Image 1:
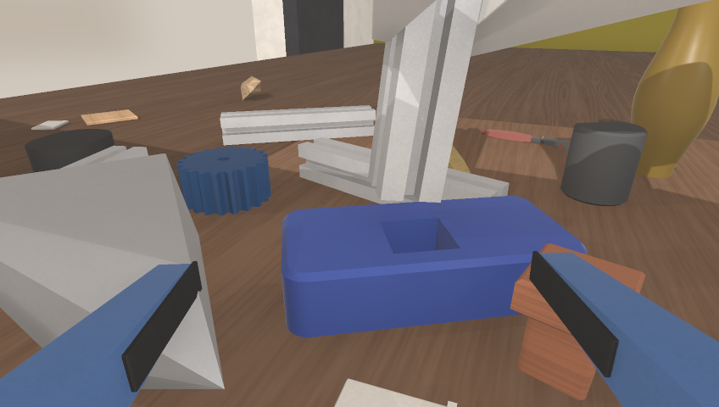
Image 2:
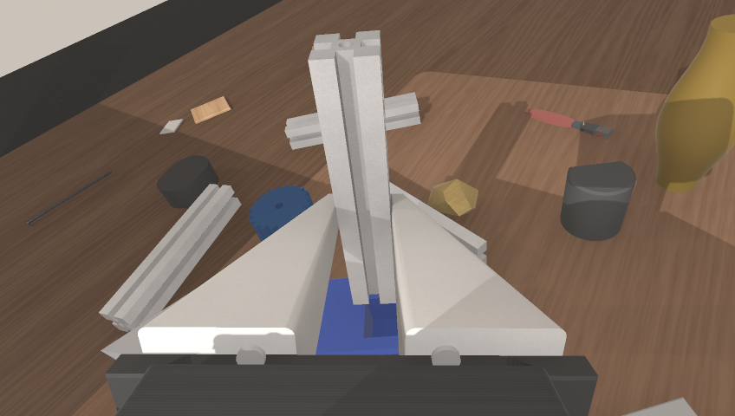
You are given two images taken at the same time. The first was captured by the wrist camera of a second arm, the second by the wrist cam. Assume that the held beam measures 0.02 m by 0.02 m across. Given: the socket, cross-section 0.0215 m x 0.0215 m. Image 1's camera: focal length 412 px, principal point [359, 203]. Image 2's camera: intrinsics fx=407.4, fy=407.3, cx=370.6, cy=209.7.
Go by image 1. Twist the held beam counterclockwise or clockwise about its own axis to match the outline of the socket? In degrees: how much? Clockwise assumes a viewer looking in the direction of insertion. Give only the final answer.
1° clockwise

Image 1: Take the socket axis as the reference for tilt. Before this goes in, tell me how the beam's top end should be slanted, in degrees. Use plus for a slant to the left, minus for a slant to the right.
+6°

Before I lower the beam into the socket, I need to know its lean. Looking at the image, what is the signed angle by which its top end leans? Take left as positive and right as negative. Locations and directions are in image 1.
-6°

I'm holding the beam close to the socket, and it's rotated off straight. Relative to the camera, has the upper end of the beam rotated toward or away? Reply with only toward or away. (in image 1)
away

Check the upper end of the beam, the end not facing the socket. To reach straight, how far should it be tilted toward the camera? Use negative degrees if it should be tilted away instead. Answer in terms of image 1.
4°

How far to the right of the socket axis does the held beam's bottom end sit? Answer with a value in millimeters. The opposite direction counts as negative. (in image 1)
-5.9

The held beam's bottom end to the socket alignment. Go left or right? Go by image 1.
Right

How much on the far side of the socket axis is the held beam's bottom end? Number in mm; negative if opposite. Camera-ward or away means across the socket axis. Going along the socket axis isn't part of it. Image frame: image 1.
+7.8

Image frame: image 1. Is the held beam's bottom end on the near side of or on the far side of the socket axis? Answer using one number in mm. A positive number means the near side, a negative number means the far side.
-7.8
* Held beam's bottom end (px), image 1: [402, 190]
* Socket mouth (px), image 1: [417, 234]
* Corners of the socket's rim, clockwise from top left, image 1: [379, 221], [438, 217], [460, 248], [393, 253]
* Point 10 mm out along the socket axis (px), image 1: [419, 207]
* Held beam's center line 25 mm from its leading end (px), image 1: [414, 116]
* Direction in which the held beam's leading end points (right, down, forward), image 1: [-0.12, 0.92, 0.37]
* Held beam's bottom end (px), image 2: [374, 286]
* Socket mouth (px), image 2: [386, 316]
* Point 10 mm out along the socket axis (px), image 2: [382, 305]
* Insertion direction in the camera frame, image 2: [0.20, 0.71, 0.68]
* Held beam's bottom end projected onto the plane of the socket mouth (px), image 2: [379, 300]
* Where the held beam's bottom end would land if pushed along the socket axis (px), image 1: [400, 222]
